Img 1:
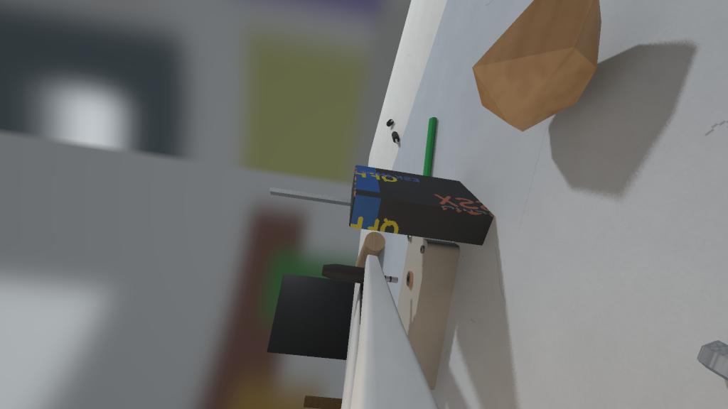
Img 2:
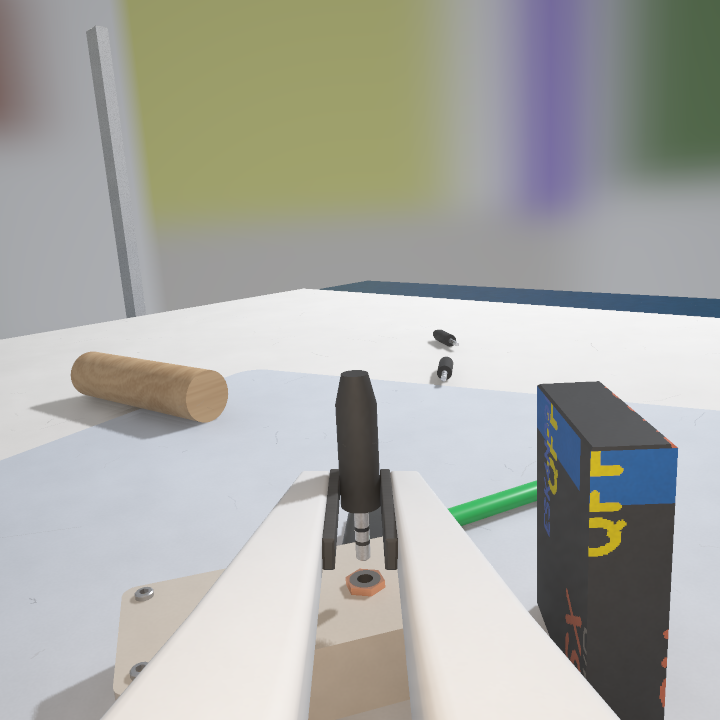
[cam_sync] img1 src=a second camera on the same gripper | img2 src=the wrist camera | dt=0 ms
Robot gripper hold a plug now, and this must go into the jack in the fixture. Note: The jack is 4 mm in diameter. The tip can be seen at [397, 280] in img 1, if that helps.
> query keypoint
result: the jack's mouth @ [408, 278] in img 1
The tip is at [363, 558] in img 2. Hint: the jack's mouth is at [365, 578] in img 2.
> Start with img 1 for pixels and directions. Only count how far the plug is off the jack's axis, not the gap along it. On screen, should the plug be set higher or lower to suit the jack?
higher
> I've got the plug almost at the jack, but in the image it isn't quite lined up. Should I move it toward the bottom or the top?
top
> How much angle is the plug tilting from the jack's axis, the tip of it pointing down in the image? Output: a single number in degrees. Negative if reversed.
0
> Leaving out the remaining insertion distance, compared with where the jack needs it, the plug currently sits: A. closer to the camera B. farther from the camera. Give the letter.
A
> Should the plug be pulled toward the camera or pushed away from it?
pushed
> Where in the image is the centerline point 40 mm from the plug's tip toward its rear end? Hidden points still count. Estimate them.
[332, 271]
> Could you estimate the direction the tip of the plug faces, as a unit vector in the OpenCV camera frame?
[0.98, 0.16, 0.09]
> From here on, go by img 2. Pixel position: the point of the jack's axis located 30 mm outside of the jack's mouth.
[357, 464]
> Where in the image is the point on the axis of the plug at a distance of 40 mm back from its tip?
[355, 398]
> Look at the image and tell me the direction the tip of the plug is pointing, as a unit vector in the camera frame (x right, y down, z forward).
[0.05, 0.97, 0.23]
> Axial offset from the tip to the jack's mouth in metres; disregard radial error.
0.007 m
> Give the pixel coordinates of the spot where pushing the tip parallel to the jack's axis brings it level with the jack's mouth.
[365, 584]
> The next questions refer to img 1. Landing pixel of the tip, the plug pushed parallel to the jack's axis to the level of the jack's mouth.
[409, 281]
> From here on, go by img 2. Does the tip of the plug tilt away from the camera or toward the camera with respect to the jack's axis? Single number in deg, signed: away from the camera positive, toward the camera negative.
0
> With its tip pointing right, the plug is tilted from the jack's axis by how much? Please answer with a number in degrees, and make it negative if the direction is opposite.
-1
